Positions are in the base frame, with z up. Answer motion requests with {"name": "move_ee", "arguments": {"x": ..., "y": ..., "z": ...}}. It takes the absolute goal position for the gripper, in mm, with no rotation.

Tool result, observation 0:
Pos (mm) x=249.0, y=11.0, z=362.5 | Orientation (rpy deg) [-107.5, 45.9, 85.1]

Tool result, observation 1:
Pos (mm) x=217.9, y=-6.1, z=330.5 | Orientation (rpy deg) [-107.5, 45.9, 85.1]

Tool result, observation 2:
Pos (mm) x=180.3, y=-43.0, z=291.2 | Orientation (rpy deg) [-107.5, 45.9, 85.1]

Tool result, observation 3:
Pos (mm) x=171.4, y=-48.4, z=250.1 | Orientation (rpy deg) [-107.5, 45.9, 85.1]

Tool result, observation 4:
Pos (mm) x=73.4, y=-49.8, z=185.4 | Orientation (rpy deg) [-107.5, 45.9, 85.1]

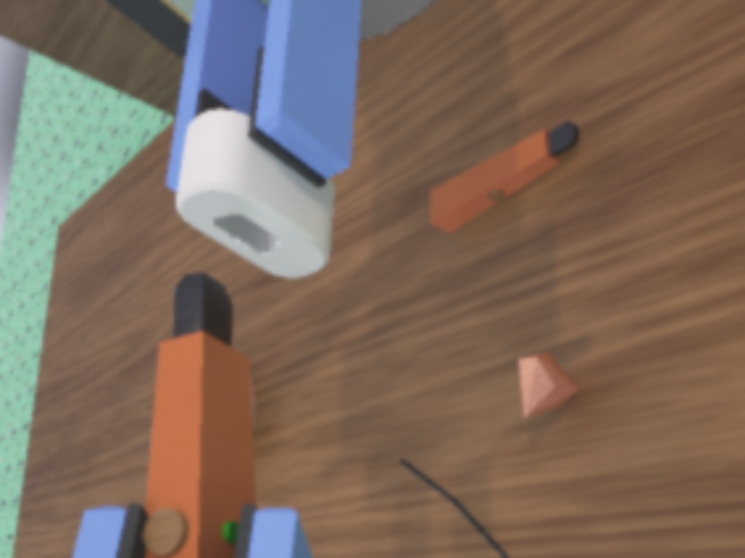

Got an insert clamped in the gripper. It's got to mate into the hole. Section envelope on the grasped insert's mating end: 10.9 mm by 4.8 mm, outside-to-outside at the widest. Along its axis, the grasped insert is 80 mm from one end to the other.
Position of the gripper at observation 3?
x=171.4, y=-48.4, z=250.1
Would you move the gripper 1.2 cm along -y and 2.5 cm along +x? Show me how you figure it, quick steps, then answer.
Now at x=73.4, y=-49.8, z=185.4
Move by x=25.0, y=-12.0, z=0.0
x: 73.4 + 25.0 = 98.4
y: -49.8 - 12.0 = -61.8
z: 185.4 + 0.0 = 185.4
Final answer: {"name": "move_ee", "arguments": {"x": 98.4, "y": -61.8, "z": 185.4}}
